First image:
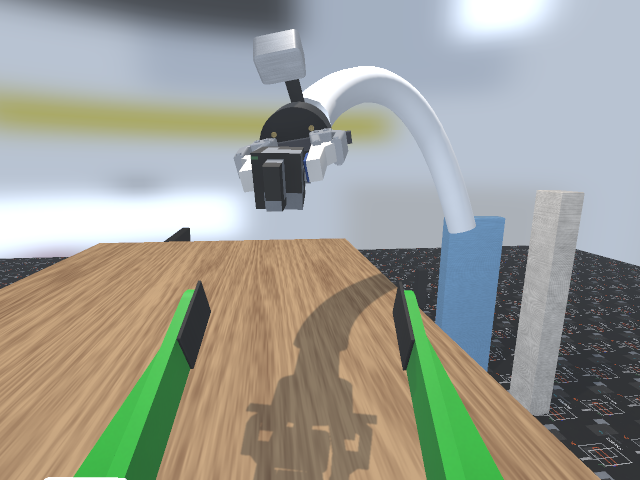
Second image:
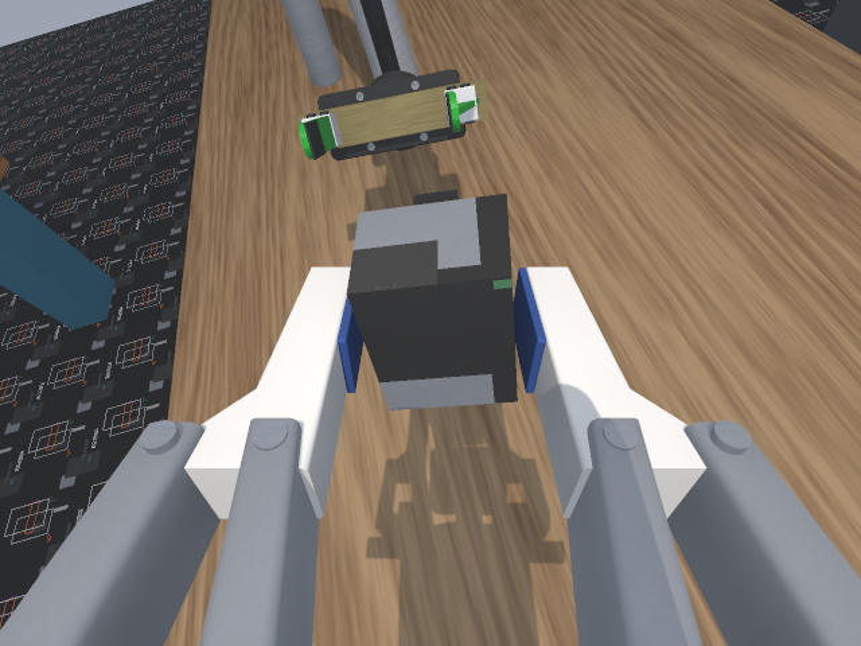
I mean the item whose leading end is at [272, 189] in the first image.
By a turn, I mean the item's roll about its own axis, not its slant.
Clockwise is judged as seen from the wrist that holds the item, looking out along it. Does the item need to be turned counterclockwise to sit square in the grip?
no

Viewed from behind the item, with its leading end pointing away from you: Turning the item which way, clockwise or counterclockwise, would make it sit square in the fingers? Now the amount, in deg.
clockwise, 9°
